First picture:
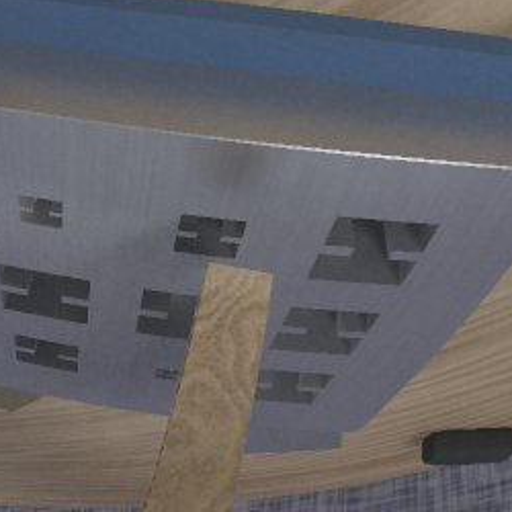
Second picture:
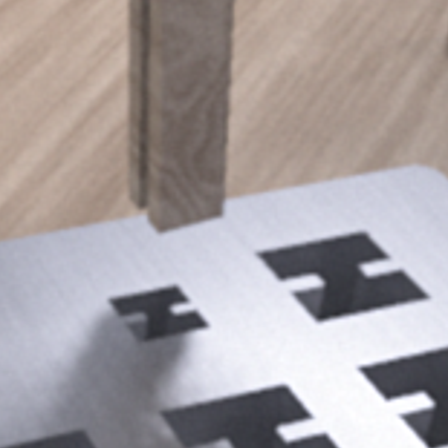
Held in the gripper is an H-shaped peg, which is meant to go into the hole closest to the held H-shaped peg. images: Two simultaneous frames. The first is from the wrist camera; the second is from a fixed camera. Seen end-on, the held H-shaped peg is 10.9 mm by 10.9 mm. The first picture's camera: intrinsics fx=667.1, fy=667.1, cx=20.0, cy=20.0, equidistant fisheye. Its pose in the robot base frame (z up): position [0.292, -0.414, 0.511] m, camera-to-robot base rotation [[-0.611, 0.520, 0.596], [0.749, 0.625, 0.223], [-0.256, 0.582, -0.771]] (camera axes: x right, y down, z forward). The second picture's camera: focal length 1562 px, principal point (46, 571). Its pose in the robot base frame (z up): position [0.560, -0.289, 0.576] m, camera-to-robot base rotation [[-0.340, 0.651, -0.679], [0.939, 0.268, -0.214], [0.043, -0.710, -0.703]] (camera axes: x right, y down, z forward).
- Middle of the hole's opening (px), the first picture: (209, 237)
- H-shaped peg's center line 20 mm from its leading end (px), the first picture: (213, 390)
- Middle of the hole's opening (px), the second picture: (158, 313)
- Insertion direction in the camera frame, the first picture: [0.26, -0.58, 0.77]
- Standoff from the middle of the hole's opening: 14.3 mm

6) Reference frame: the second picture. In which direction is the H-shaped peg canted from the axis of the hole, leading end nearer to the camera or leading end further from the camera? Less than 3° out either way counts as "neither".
neither
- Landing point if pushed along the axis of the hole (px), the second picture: (166, 285)
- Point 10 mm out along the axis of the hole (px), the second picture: (164, 258)
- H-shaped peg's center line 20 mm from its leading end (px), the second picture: (178, 88)
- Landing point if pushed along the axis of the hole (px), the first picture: (238, 219)

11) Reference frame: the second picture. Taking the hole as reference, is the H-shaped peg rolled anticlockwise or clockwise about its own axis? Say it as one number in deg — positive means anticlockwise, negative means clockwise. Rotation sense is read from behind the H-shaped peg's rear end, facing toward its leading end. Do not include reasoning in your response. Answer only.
0

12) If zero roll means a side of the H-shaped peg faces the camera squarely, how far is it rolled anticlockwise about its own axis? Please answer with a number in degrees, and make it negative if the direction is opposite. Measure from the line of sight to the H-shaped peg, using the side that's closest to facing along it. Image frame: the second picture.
26
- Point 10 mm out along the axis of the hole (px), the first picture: (204, 281)

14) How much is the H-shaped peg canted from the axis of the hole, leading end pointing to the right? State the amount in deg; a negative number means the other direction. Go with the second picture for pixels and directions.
4

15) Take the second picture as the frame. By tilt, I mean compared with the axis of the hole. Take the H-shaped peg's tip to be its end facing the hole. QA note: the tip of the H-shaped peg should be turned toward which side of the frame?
Left
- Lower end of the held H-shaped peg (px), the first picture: (234, 285)

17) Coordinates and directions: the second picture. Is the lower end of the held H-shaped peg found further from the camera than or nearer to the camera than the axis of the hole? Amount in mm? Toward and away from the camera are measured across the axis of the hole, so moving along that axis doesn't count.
7.9 mm further

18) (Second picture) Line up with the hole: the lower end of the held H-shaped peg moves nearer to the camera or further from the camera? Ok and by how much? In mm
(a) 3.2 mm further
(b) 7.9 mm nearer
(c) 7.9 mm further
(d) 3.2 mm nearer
b
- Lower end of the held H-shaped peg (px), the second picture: (175, 207)
